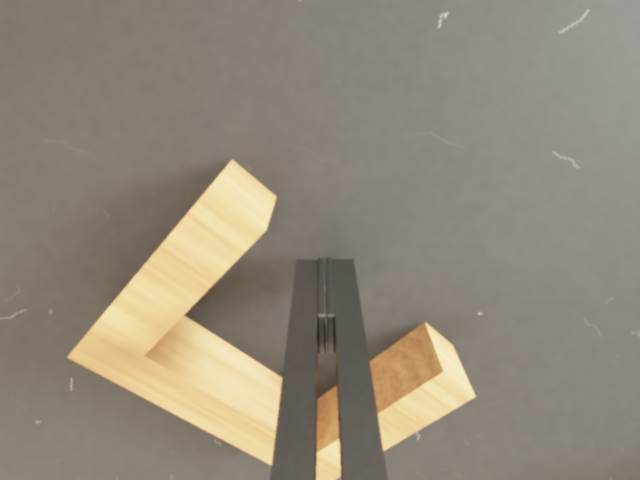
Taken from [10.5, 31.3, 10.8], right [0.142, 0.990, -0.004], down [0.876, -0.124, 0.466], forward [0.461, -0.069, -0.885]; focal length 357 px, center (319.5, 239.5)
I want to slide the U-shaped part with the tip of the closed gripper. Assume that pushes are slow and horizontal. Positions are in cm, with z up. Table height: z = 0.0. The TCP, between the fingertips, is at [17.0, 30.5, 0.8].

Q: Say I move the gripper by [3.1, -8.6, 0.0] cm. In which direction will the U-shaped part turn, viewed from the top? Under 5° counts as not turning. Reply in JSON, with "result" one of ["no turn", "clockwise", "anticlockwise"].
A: {"result": "anticlockwise"}

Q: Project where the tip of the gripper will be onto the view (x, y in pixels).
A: [117, 367]

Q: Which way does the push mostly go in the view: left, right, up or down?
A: left

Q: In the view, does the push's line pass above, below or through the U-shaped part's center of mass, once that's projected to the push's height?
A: Above it

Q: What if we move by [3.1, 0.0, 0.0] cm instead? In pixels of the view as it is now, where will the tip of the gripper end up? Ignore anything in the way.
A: [336, 344]
